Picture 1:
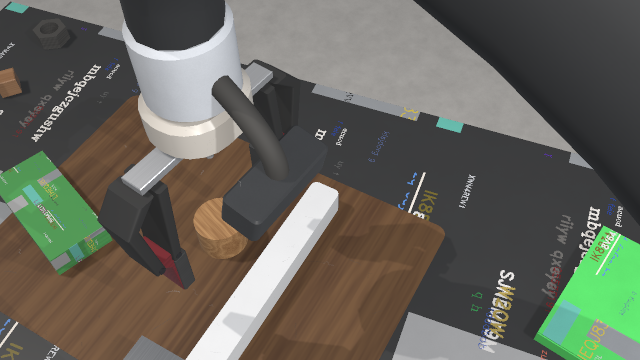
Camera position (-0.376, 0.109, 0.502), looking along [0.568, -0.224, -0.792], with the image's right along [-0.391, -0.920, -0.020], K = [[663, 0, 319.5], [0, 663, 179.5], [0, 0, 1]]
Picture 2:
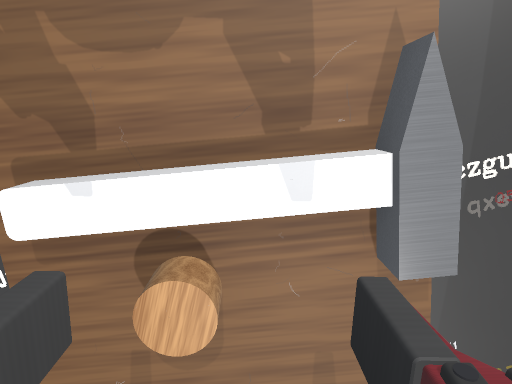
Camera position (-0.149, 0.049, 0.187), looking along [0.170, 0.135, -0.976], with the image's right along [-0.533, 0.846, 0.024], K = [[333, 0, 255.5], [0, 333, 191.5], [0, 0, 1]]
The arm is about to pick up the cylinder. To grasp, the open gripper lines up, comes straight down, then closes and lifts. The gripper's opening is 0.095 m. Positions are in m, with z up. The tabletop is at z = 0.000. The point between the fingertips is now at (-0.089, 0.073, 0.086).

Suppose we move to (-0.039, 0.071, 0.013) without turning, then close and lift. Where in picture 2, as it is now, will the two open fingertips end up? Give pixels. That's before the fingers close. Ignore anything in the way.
(95, 302) and (261, 305)

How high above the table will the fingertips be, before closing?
0.013 m

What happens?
It's held firmly, and lifts cleanly.
